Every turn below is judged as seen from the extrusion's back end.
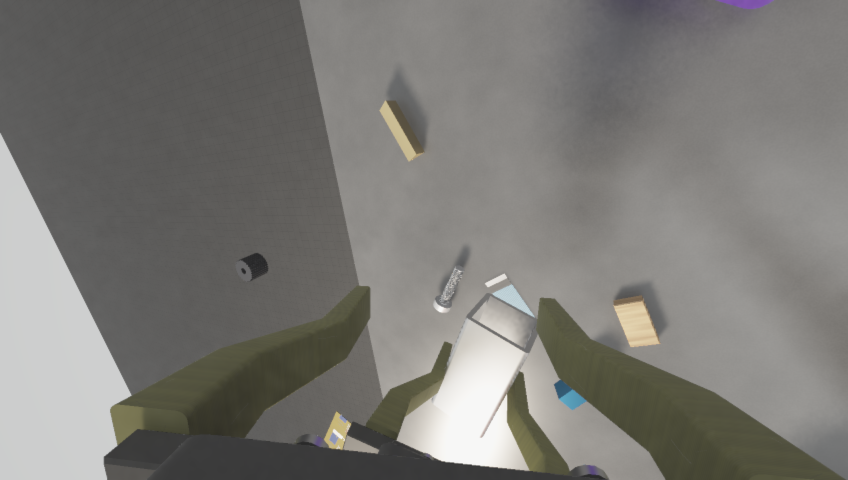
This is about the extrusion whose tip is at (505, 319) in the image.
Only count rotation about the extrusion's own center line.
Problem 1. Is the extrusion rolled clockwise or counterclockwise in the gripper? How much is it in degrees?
Counterclockwise, 17 deg
